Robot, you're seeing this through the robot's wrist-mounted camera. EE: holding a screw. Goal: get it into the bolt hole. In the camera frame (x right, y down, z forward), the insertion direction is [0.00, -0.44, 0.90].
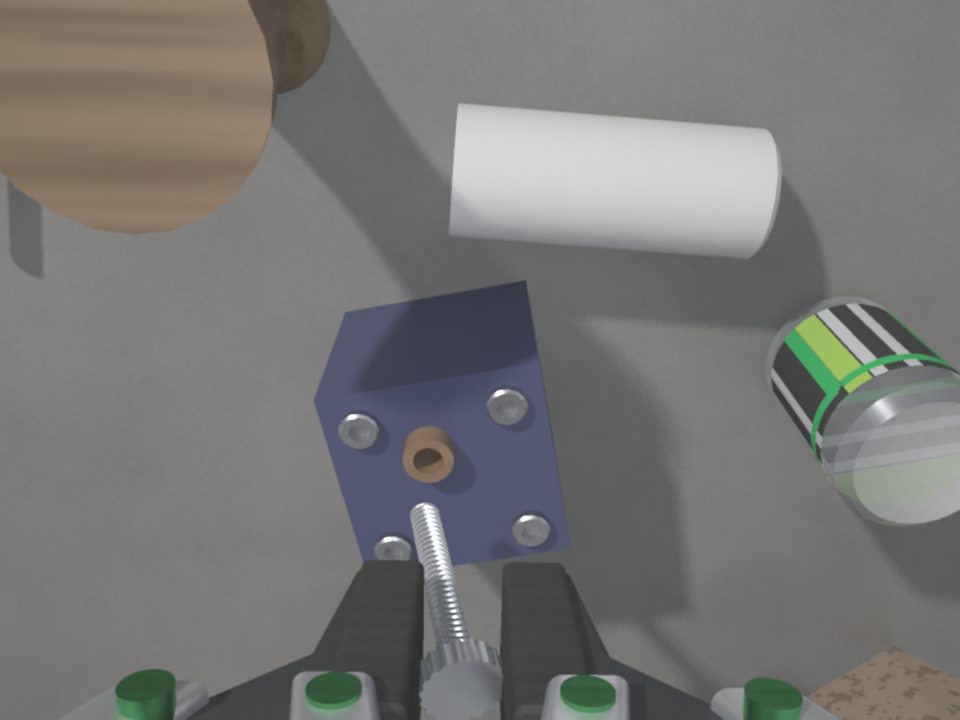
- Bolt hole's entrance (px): (428, 461)
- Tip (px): (424, 513)
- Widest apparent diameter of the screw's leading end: 28 px
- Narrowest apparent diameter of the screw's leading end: 22 px
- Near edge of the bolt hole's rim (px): (429, 448)
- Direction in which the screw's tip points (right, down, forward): [-0.20, -0.49, 0.85]
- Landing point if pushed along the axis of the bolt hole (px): (427, 480)
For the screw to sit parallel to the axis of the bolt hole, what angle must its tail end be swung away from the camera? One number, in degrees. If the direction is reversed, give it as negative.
-3
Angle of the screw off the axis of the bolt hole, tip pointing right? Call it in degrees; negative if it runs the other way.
-11
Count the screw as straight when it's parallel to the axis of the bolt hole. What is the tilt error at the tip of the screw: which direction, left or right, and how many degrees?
Left, 11°
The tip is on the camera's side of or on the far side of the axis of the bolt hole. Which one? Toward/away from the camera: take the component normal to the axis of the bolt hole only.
Far side
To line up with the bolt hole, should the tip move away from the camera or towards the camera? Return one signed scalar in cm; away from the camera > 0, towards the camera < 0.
-0.34
